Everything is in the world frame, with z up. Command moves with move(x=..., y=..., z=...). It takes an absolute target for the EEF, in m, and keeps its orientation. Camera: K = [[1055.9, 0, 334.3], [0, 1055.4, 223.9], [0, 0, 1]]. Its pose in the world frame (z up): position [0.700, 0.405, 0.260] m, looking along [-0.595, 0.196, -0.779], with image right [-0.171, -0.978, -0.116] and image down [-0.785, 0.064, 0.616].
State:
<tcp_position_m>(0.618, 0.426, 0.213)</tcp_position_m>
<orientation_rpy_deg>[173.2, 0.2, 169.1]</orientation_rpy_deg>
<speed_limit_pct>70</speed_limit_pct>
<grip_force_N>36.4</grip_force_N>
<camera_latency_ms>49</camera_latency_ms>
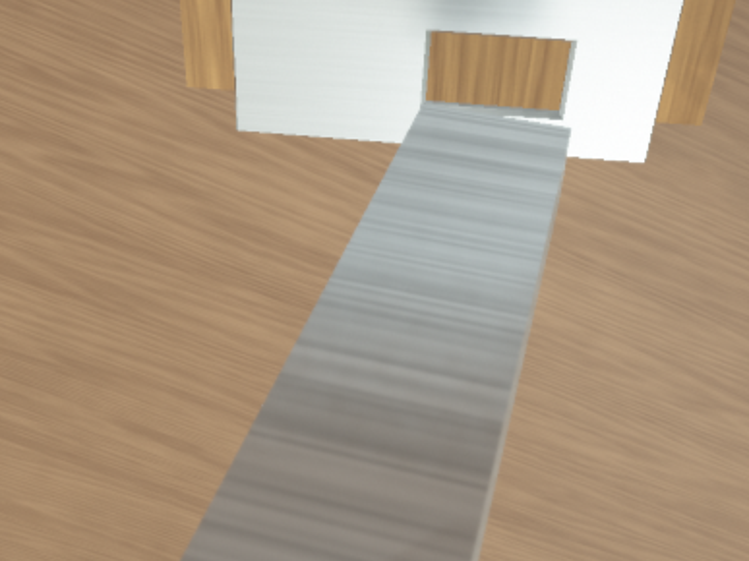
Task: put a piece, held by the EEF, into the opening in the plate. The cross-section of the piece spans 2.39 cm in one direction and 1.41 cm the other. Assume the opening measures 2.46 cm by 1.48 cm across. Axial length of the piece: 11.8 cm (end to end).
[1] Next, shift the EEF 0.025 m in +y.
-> move(x=0.618, y=0.451, z=0.213)
